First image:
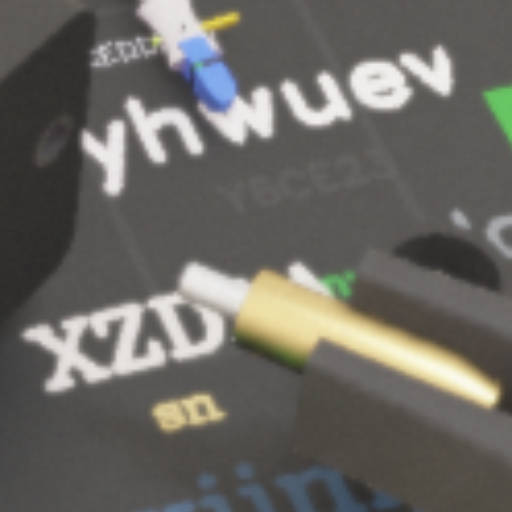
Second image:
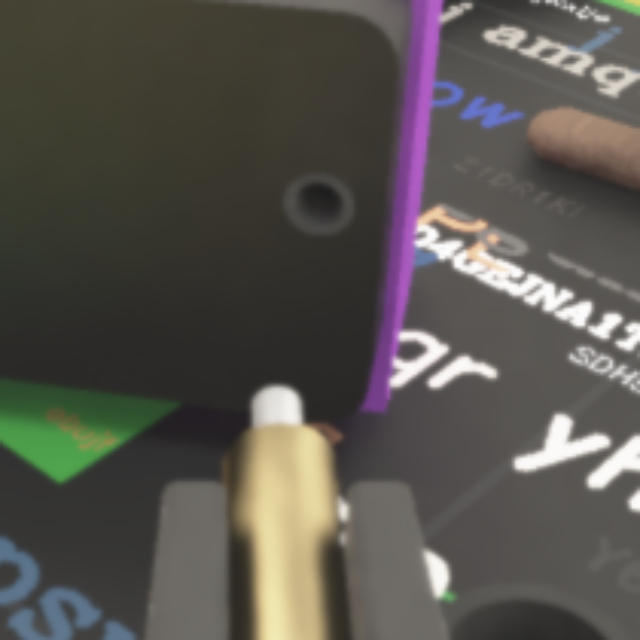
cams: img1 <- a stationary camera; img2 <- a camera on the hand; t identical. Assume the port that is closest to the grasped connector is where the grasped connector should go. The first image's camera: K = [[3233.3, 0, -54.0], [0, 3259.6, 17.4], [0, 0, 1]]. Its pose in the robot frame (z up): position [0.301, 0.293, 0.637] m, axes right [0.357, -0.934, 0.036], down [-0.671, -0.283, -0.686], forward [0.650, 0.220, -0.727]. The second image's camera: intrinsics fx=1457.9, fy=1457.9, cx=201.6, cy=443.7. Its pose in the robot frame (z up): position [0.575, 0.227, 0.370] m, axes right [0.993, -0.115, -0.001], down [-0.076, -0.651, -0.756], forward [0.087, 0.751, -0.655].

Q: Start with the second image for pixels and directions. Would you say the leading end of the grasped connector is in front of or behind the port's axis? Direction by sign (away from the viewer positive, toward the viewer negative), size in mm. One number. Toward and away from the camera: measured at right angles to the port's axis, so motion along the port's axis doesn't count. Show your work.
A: The second image: tip at [275, 401], port at [319, 204]
The first image: tip at [181, 278], port at [53, 140]
Let g be the gap along the axis, d the offset away from the second image's camera, and s the offset to the right in the second image
s ≈ 1.5 mm
In the second image it looks 22.7 mm out along the axis: 0.53 g + 0.85 d - 0.01 s = 22.7
In the first image it looks 26.8 mm out along the axis: 0.93 g + 0.26 d + 0.27 s = 26.8
Solving: g = 25.3 mm, d = 10.9 mm
=> 10.9
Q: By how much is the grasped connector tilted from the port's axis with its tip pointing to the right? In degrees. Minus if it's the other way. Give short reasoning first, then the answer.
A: Tip at [275, 401]
30 mm back along its center line: [286, 592]
If it were straight, that would be at [223, 587]
The difference has a component of 62.1 px to the right
At about 10.07 px/mm, that's 62.1 / 10.07 = 6.2 mm
Its tail end leans asin(6.2 / 30) = 12° that way, so its tip points to the left
=> -12
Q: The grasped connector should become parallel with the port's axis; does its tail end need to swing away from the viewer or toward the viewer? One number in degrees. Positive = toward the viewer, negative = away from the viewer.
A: -2
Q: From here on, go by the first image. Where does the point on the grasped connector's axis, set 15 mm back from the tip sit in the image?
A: [274, 318]
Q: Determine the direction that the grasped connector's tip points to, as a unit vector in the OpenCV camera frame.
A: [-0.88, -0.36, 0.30]
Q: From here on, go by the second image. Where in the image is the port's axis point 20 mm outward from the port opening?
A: [291, 296]
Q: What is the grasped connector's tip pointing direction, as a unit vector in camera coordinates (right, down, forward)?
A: [0.00, -0.65, 0.76]
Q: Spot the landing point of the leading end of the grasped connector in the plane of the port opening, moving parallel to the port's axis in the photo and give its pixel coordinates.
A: [310, 278]
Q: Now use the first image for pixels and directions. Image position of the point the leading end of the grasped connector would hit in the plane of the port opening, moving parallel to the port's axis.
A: [47, 190]
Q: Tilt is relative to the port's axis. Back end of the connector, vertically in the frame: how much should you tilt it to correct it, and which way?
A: 10°, down
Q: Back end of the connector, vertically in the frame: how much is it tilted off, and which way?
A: 10°, up
